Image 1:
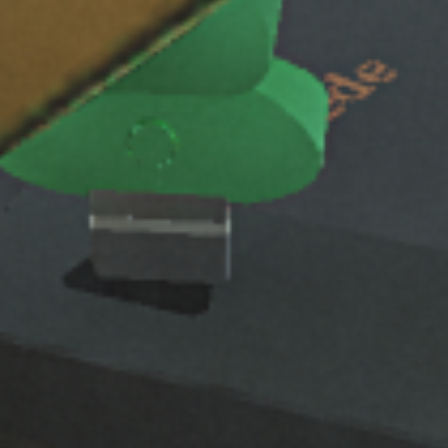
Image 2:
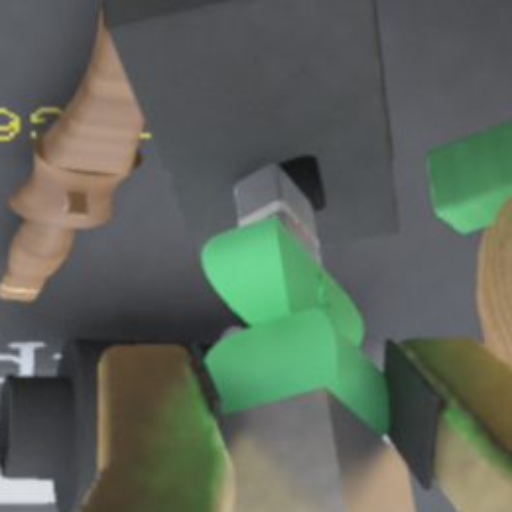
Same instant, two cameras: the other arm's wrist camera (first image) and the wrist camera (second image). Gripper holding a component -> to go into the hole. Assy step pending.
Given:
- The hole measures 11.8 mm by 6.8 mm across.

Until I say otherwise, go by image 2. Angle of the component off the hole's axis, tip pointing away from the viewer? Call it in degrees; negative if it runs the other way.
0
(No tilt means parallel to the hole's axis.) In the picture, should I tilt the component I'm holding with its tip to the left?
No
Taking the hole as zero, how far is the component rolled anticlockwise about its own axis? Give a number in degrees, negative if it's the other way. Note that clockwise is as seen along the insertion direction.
+14
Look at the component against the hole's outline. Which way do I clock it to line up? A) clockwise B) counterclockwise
A
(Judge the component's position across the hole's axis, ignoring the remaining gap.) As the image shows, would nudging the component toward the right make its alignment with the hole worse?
No
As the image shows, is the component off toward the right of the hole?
No
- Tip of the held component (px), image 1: (165, 259)
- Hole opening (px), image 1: (145, 277)
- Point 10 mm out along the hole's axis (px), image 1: (142, 164)
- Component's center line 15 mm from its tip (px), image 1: (158, 92)
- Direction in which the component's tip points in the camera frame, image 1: [0.03, 0.85, 0.52]
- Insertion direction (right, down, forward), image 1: [0.01, 0.87, 0.49]
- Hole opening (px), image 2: (289, 188)
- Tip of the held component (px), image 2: (270, 191)
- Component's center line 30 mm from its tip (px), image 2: (312, 455)
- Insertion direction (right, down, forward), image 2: [0.00, -0.92, 0.39]
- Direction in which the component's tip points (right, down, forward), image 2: [-0.05, -0.92, 0.40]
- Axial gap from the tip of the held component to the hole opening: 0.5 mm
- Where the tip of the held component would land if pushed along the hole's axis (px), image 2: (269, 187)
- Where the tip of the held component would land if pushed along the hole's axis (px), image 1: (165, 265)
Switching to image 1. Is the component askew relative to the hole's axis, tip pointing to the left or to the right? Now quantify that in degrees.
Right, 1°
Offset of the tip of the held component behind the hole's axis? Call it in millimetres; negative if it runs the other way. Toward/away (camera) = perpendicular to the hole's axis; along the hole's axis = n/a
+1.5
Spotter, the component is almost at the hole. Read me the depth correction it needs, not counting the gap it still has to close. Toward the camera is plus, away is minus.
+1.5 mm
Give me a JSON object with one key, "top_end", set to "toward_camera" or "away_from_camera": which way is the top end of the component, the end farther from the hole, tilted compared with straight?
{"top_end": "toward_camera"}
